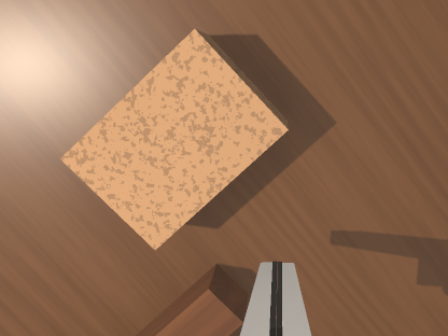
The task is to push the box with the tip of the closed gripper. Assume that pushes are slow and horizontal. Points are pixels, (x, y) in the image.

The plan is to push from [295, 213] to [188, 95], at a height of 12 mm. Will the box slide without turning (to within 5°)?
No.
